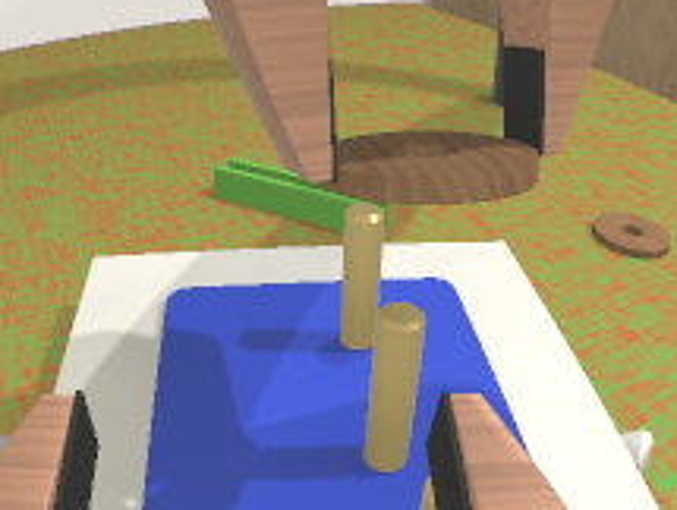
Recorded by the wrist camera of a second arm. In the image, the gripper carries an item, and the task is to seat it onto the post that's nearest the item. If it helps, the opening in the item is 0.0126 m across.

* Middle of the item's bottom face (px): (426, 174)
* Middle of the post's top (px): (401, 312)
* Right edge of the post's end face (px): (421, 314)
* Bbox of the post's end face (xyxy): [381, 301, 421, 324]
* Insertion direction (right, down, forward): [0.02, 0.81, 0.59]
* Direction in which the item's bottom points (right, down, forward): [0.07, 0.90, 0.43]
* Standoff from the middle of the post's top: 35.5 mm
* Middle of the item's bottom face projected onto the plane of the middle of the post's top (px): (411, 324)
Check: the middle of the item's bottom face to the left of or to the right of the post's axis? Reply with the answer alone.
Right
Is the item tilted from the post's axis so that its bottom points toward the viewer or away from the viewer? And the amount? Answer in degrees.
Toward, 9°
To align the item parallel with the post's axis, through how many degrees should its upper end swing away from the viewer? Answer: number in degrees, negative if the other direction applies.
-9
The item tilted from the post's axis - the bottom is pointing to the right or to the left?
Right
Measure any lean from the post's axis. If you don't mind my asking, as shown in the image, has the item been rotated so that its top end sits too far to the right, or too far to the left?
Its top end sits 5° too far to the left.
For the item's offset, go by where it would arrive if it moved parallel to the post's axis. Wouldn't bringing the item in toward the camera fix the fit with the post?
No
